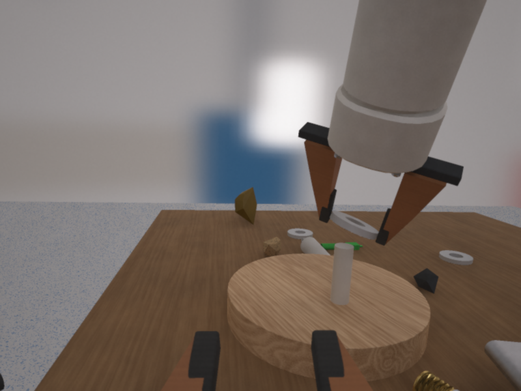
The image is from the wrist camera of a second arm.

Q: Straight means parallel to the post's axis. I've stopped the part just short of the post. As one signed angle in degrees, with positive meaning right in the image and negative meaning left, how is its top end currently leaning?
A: 19.8°

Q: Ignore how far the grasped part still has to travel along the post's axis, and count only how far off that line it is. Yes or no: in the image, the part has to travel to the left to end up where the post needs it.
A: Yes
